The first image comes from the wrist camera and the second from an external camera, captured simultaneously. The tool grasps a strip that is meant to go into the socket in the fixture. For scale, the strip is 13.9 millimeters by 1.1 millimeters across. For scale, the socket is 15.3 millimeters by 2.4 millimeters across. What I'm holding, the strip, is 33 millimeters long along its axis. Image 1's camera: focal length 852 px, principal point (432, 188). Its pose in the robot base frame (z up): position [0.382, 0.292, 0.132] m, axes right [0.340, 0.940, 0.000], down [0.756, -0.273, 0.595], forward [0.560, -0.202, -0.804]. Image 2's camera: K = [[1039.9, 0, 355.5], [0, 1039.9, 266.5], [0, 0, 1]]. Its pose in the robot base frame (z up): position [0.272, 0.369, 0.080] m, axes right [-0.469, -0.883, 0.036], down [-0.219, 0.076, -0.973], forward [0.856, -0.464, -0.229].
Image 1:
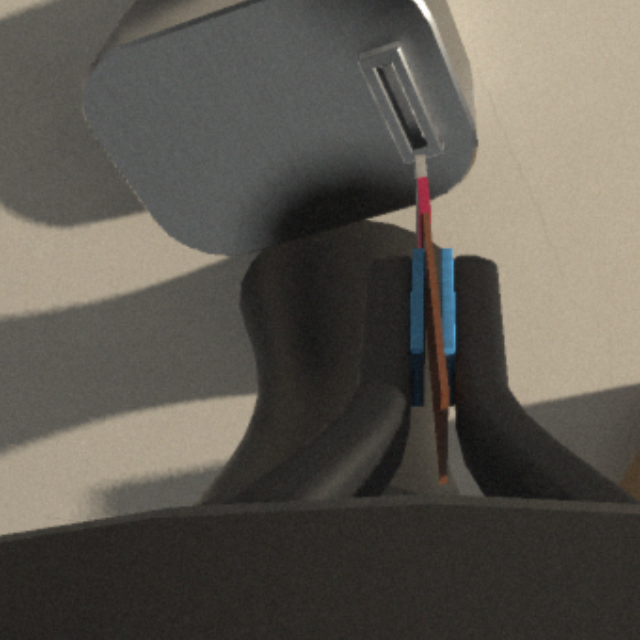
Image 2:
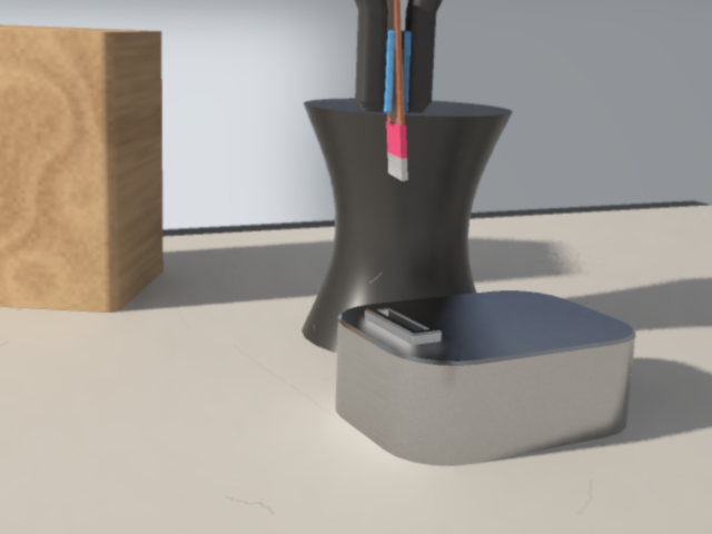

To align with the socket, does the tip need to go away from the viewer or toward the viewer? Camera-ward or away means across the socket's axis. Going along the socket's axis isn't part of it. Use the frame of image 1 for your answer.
Away

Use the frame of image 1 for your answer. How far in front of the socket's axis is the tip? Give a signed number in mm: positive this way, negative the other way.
5.1

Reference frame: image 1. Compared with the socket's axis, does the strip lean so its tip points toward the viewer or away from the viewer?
Toward

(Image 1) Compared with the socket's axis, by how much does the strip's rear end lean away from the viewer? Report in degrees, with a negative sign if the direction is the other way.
2

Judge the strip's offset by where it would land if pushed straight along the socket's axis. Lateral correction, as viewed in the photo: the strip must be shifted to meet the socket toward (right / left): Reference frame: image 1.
Left

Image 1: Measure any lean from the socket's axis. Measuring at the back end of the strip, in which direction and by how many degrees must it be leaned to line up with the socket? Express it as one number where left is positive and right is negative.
+4°

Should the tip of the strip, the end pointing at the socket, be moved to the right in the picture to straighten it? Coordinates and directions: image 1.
Yes

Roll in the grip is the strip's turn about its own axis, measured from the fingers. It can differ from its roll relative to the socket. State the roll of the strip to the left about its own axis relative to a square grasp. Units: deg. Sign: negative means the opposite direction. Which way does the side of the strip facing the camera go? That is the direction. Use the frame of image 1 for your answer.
0

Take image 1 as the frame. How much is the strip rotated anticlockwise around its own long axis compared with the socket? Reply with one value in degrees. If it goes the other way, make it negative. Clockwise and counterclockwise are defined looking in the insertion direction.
-20

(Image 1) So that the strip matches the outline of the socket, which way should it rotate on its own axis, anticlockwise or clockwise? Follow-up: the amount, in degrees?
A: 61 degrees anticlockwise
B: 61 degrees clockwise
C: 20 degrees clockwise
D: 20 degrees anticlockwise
D
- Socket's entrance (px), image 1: (402, 109)
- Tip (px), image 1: (420, 202)
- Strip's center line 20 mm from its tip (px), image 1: (433, 330)
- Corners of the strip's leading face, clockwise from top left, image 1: (415, 155), (424, 155), (425, 245), (416, 245)
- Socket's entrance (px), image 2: (402, 319)
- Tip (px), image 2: (397, 176)
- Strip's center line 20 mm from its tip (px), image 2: (393, 68)
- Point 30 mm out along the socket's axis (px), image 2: (409, 169)
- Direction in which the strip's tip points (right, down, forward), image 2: [0.04, 0.98, 0.19]
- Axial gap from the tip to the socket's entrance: 29.3 mm
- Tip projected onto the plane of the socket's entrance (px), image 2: (390, 326)
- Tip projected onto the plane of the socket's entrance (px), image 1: (422, 80)
